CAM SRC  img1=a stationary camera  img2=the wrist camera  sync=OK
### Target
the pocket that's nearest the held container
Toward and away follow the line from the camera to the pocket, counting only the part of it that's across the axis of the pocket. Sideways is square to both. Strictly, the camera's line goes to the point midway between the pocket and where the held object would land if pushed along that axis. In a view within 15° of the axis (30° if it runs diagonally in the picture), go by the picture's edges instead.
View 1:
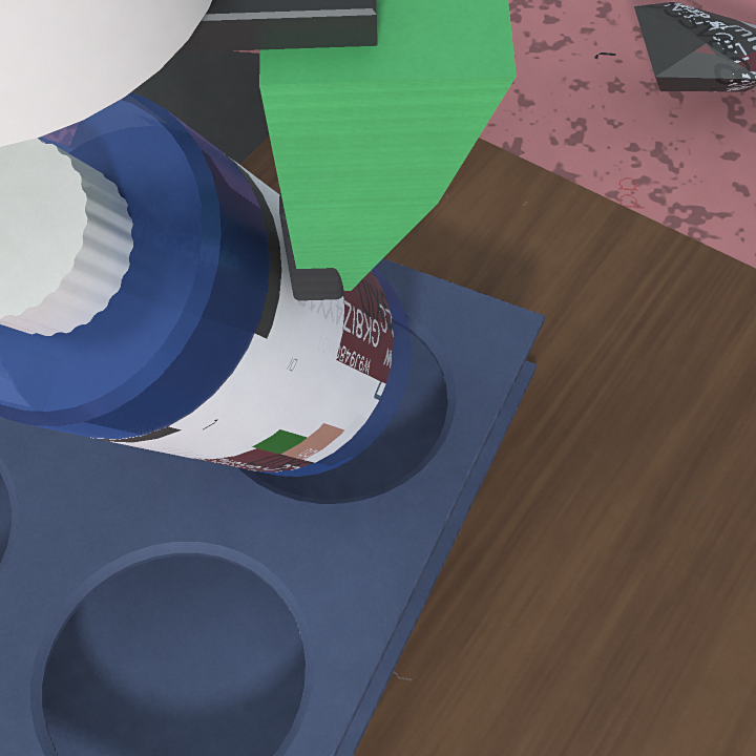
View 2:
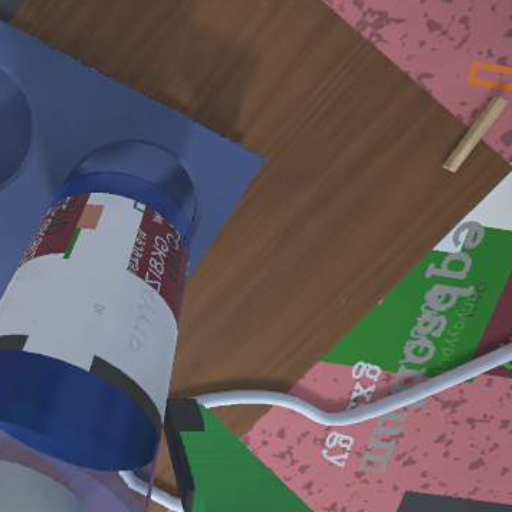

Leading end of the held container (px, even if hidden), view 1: (302, 359)
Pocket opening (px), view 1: (333, 393)
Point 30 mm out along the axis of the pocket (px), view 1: (326, 321)
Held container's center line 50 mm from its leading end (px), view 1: (197, 312)
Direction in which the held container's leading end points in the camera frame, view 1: [0.34, 0.17, 0.93]
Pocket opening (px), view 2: (130, 209)
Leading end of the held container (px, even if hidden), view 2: (119, 226)
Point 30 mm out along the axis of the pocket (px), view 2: (143, 238)
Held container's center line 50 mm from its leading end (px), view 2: (83, 334)
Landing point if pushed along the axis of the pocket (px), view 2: (114, 211)
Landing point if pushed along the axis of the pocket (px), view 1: (307, 397)
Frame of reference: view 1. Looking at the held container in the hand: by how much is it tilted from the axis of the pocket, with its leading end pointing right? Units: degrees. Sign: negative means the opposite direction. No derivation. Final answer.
21
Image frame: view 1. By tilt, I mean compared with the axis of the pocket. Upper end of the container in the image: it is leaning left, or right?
left
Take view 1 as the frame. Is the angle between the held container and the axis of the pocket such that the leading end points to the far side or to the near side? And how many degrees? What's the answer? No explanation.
Far side, 20°
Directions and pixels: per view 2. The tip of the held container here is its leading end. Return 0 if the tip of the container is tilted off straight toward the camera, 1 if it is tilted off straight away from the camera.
0
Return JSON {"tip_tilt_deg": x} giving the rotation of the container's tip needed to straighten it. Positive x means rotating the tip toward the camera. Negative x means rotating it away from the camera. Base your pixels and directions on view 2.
{"tip_tilt_deg": -13}
